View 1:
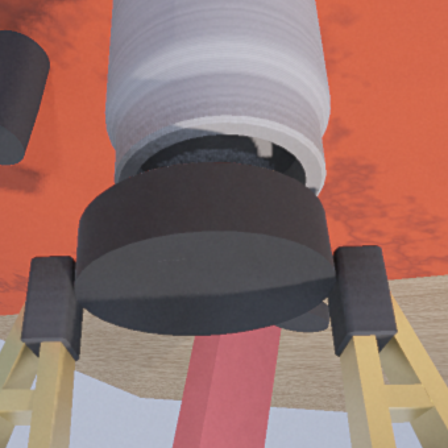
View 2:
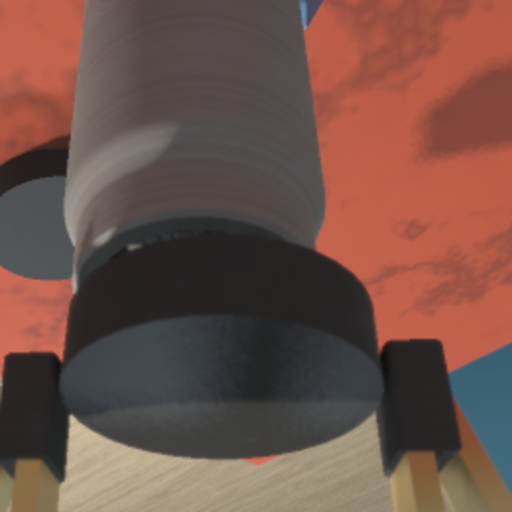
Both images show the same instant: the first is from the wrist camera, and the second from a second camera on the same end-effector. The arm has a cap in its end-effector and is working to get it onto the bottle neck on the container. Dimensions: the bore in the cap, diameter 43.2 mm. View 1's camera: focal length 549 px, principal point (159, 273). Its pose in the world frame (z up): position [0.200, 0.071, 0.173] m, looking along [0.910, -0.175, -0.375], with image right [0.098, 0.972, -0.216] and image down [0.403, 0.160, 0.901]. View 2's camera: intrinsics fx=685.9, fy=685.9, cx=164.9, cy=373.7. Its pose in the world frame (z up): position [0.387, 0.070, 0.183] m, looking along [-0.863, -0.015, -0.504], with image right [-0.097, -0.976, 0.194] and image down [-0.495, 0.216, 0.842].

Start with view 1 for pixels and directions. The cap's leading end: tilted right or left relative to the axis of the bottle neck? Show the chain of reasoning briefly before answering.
Leading end at (200, 235)
10 mm back along its center line: (202, 281)
If it were straight, that would be at (201, 281)
The difference has a component of 1.4 px right
At about 5.34 px/mm, that's 1.4 / 5.34 = 0.3 mm
Its back end leans asin(0.3 / 10) = 2° that way, so its leading end points left
=> left

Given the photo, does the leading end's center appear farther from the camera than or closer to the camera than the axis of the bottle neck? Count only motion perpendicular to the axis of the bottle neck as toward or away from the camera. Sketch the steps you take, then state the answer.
View 1: leading end at (200, 235), bottle neck at (218, 190)
View 2: leading end at (218, 329), bottle neck at (194, 296)
Let g be the gap along the axis, d the offset away from view 1's camera, and s the offset to the right in view 1
s ≈ -3.8 mm
In view 1 it looks 8.5 mm out along the axis: 0.83 g + 0.56 d + 0.01 s = 8.5
In view 2 it looks 5.4 mm out along the axis: 0.82 g - 0.57 d + 0.03 s = 5.4
Solving: g = 8.5 mm, d = 2.6 mm
=> farther

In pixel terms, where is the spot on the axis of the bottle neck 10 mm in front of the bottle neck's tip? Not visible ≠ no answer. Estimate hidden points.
(220, 234)

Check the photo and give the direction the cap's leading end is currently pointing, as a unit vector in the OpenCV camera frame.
[-0.01, -0.90, 0.43]

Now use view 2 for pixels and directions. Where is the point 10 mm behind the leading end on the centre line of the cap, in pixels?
(218, 386)

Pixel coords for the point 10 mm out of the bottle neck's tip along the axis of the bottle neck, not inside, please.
(195, 347)

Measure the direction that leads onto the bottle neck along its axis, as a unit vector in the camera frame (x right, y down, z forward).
[0.01, -0.88, 0.47]

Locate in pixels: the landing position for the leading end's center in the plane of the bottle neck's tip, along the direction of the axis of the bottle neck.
(217, 285)

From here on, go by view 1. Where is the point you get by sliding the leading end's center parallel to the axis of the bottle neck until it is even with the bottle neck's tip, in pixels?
(199, 198)

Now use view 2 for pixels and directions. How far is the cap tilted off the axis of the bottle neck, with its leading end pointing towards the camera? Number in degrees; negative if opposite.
0

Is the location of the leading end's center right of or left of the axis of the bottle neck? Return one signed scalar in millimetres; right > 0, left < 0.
3.7

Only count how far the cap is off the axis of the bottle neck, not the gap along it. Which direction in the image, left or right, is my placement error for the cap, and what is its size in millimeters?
Right, 3.7 mm
